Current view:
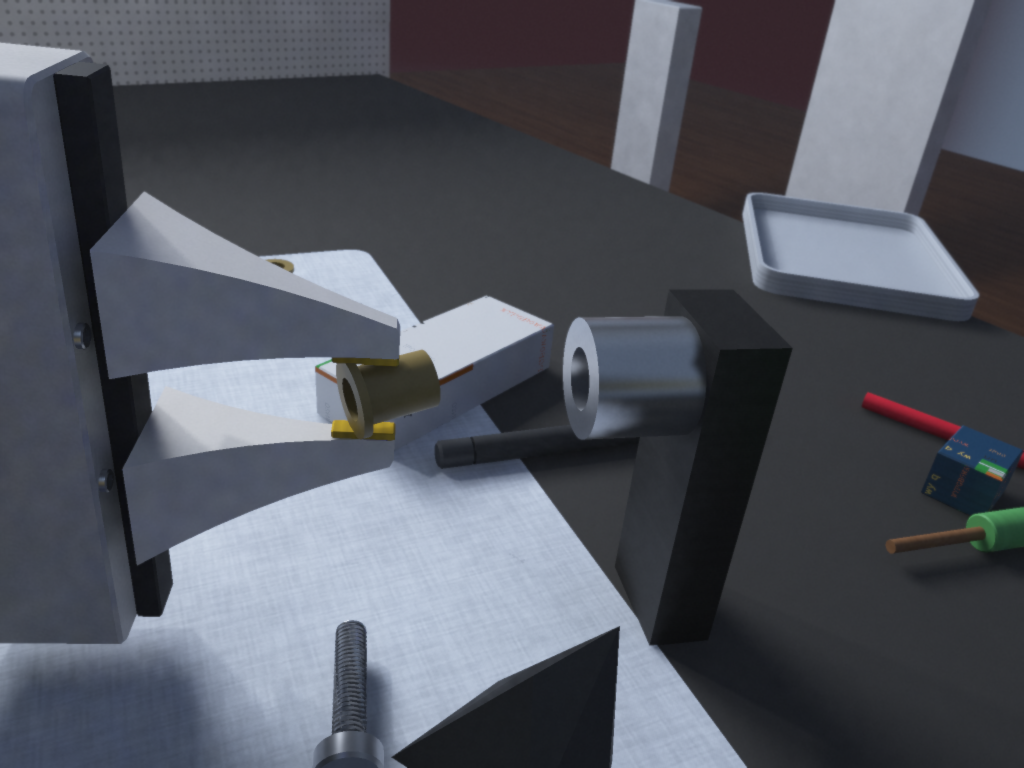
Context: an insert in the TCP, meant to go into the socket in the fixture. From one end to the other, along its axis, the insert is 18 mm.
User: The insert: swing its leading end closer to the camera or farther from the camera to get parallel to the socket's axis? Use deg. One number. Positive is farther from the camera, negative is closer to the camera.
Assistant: -12
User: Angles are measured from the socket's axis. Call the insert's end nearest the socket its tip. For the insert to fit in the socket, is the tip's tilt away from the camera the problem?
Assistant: Yes
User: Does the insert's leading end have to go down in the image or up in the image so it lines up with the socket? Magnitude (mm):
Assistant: Down, 1.1 mm
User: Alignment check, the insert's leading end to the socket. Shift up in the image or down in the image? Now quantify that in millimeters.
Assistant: Down, 1.1 mm
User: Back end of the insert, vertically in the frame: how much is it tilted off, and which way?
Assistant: 13°, down
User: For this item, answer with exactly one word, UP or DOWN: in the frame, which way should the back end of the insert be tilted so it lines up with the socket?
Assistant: UP
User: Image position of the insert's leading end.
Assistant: (428, 378)
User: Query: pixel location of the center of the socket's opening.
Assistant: (579, 378)
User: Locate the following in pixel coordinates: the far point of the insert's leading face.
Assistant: (419, 379)
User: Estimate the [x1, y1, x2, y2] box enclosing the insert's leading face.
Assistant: [416, 349, 440, 406]
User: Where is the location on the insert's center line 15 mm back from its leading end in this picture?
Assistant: (365, 395)
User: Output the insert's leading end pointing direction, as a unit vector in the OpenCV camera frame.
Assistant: [0.88, -0.25, 0.40]
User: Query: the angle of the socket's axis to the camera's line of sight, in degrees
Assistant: 73 degrees
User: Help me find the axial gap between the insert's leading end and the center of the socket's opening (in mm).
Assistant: 35.8 mm
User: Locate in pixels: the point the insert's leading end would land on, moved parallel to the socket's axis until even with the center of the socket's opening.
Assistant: (580, 374)
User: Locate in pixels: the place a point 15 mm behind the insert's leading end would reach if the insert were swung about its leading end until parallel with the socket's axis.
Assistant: (360, 380)
